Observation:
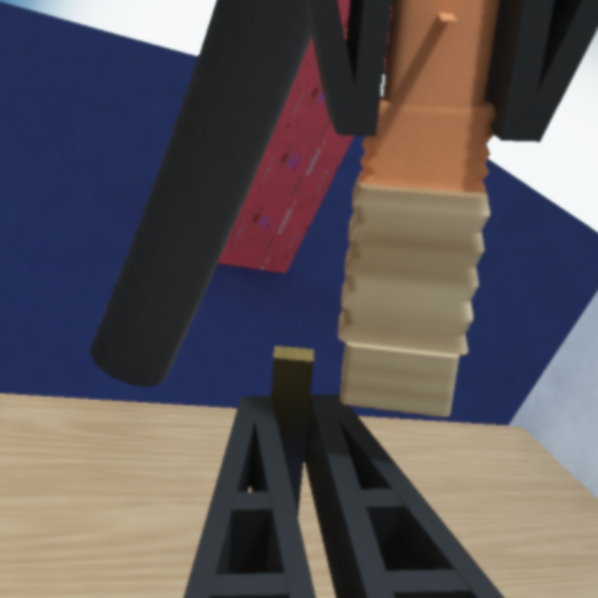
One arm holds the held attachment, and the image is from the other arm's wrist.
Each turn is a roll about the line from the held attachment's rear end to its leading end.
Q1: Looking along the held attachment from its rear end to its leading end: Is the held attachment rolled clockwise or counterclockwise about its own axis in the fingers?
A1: clockwise
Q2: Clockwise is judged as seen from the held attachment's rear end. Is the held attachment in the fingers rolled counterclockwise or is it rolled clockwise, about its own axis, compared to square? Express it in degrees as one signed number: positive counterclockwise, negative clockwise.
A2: -8
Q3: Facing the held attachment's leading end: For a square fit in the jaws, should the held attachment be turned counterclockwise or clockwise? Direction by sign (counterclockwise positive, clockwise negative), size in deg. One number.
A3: -8
